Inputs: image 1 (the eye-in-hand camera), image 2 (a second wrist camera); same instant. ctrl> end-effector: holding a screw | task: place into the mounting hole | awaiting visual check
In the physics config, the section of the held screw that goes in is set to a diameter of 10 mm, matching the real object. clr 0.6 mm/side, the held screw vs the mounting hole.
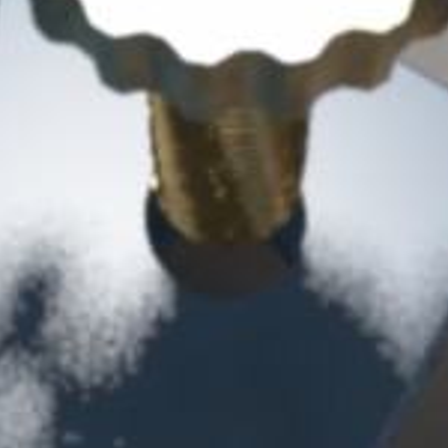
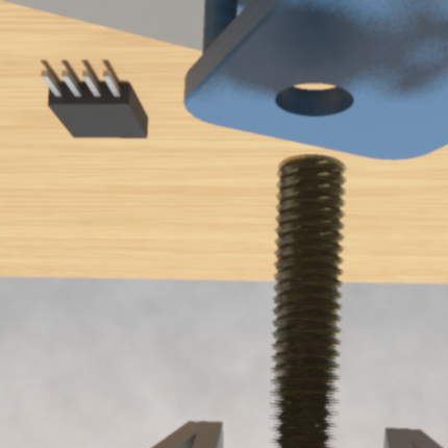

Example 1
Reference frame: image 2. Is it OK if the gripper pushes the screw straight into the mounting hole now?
Yes. It's lined up and straight, so push it straight in.
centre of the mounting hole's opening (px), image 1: [225, 215]
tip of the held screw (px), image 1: [227, 174]
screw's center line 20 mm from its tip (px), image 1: [230, 74]
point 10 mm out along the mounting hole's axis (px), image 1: [226, 173]
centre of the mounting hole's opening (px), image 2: [314, 100]
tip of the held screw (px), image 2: [311, 165]
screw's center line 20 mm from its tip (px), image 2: [307, 304]
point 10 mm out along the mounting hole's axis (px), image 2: [312, 169]
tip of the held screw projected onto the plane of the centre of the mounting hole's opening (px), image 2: [313, 101]
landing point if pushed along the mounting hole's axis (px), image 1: [226, 214]
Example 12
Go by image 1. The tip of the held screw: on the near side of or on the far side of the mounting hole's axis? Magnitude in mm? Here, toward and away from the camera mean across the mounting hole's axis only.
0.1 mm to the far side
